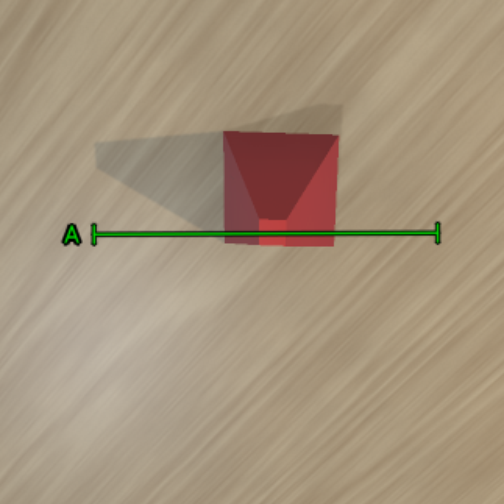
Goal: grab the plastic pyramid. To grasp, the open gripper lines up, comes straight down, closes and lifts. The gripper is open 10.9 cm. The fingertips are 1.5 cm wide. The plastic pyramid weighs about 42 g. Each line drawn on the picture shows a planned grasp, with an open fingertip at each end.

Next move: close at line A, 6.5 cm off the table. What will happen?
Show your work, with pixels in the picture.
Open fingertips: [94, 234] and [437, 232]
Way in: clear.
Between the pads: nothing. They close 0.6 cm short of it.
Answer: The fingers miss it, and close on air.
